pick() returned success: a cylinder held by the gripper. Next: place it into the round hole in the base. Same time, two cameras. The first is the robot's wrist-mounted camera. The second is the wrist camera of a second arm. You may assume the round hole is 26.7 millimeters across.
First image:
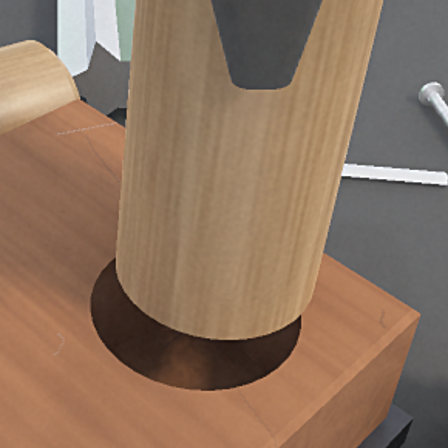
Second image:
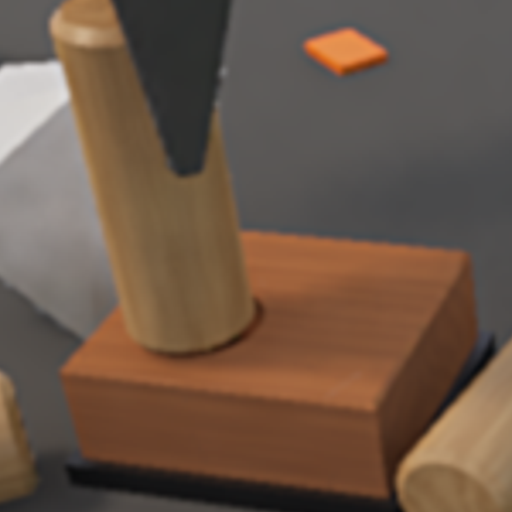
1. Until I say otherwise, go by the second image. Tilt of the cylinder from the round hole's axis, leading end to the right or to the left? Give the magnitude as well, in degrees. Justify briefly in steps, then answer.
Leading end at (192, 324)
30 mm back along its center line: (162, 189)
If it were straight, that would be at (162, 187)
The difference has a component of 0.6 px to the left
At about 5.42 px/mm, that's 0.6 / 5.42 = 0.1 mm
Its top leans asin(0.1 / 30) = 0° that way
Final answer: 0°

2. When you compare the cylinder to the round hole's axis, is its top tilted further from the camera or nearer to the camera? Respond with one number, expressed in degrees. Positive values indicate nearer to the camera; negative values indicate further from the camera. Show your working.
If it were straight, the cylinder would be seen about 60° from end-on
It's seen about 59° from end-on
Its top leans 60 - 59 = 1° nearer to the camera, so its leading end points further from the camera
Final answer: 1

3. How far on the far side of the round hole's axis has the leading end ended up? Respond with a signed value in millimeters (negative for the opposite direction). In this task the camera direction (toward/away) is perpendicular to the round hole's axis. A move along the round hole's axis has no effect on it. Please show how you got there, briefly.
The second image: leading end at (192, 324), round hole at (198, 320)
The first image: leading end at (213, 277), round hole at (195, 306)
Let g be the gap along the axis, d the offset away from the second image's camera, and s the offset to the right in the second image
s ≈ -1.3 mm
In the second image it looks -0.5 mm out along the axis: 0.86 g + 0.5 d = -0.5
In the first image it looks 4.0 mm out along the axis: 0.71 g - 0.7 d + 0.06 s = 4.0
Solving: g = 1.8 mm, d = -4.0 mm
Final answer: -4.0
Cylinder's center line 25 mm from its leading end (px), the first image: (238, 114)
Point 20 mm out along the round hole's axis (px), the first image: (213, 181)
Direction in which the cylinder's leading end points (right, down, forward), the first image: [-0.08, 0.82, 0.56]
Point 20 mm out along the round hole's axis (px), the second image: (179, 232)
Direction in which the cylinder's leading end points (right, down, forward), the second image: [0.05, 0.77, 0.63]
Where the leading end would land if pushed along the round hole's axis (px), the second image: (194, 331)
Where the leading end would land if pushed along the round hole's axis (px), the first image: (211, 287)

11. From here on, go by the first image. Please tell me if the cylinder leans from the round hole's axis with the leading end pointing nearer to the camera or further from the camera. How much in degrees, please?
Nearer, 1°
